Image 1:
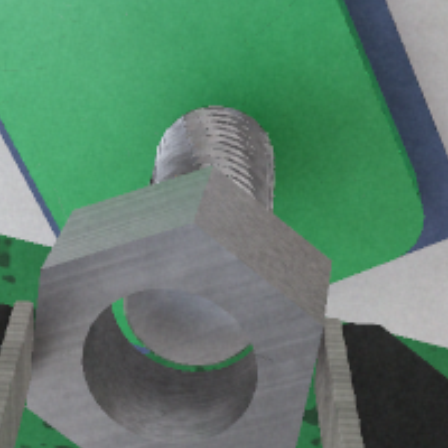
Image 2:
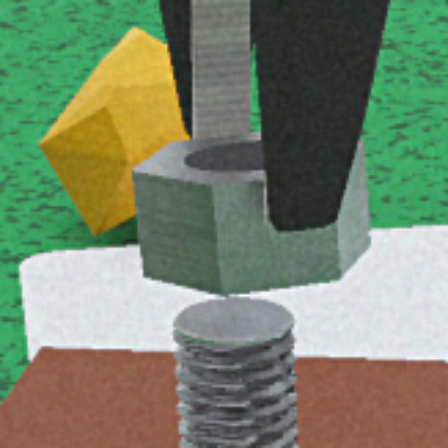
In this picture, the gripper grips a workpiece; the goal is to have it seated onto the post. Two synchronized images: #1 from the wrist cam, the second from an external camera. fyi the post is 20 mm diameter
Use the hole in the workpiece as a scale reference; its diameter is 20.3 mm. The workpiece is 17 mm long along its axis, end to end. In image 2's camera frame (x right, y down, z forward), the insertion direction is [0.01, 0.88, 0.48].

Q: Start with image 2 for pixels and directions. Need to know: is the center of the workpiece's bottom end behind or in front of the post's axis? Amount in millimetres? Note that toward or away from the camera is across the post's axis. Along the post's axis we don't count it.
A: Behind, 1.6 mm

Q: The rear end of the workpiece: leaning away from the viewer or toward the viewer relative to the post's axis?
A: Away

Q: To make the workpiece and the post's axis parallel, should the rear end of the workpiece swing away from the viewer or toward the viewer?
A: Toward

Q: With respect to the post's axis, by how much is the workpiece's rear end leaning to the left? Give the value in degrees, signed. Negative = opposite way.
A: 3

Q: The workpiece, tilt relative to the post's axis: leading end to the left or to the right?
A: Right

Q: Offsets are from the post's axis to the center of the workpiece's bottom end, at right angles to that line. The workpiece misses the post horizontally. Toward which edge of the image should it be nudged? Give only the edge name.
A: left

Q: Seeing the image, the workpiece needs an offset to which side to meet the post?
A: The left
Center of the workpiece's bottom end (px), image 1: (190, 300)
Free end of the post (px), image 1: (194, 304)
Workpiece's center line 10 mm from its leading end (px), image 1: (178, 339)
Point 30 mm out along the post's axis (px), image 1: (177, 421)
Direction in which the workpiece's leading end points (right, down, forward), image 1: [0.18, -0.49, 0.85]
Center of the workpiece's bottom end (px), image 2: (258, 262)
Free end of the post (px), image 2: (233, 316)
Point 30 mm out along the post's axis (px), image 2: (225, 130)
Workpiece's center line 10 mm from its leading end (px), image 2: (253, 200)
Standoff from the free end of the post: 8.3 mm
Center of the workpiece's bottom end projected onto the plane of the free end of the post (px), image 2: (260, 312)
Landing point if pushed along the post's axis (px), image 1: (194, 273)
